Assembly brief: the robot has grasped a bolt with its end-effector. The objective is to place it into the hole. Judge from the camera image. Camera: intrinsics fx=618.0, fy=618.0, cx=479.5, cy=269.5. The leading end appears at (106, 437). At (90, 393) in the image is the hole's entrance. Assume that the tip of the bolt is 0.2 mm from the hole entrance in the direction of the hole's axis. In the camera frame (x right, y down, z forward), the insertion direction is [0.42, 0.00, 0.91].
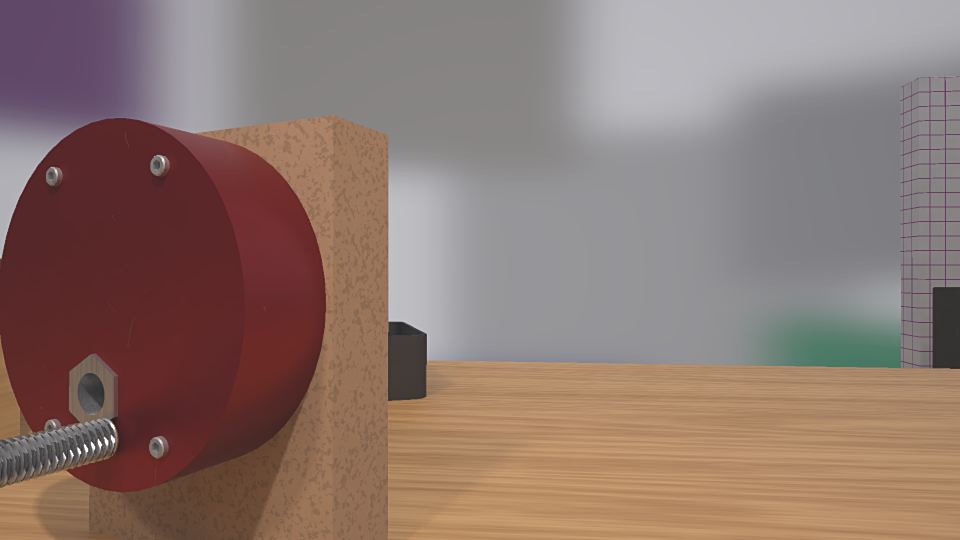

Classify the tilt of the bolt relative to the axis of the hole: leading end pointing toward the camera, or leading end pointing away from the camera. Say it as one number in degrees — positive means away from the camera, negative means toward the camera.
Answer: -0.3

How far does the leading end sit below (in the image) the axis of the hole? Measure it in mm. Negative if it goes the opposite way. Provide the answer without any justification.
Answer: 11.2

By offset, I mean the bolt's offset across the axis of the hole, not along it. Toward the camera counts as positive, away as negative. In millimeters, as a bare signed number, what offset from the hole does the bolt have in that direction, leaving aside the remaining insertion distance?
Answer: 3.7

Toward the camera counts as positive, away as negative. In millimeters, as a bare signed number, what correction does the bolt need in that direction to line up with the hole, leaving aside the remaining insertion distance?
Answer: -3.7
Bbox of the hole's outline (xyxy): [77, 372, 104, 415]
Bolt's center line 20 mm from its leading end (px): (15, 460)
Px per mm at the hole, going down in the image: 4.1
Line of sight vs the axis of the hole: 57.5°
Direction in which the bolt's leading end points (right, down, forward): [0.43, 0.01, 0.90]
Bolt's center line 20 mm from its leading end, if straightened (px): (15, 460)
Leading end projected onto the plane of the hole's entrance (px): (107, 437)
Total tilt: 0.5°
